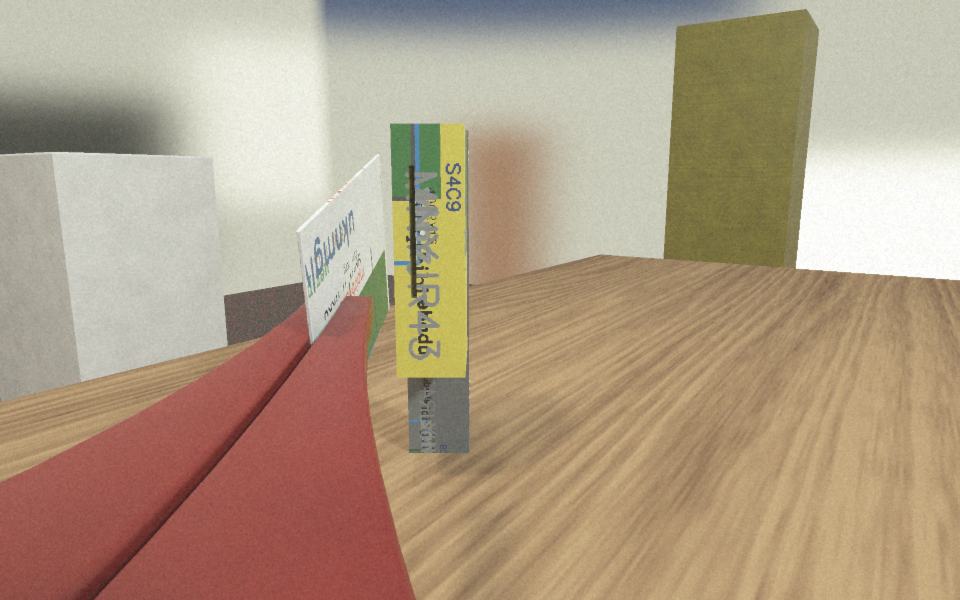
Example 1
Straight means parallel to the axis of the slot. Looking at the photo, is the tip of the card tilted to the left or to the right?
To the right.
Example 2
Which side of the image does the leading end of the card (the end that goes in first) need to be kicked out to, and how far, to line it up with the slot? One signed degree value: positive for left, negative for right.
2°
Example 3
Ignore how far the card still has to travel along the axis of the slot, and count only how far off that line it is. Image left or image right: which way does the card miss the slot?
Image left
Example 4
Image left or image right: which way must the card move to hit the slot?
Image right
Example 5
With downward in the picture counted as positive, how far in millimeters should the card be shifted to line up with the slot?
+3.6 mm
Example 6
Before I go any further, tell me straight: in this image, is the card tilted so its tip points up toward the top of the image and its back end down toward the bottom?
Yes
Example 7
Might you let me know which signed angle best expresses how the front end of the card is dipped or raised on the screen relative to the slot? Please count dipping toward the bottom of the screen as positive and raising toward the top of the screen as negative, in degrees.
-12°
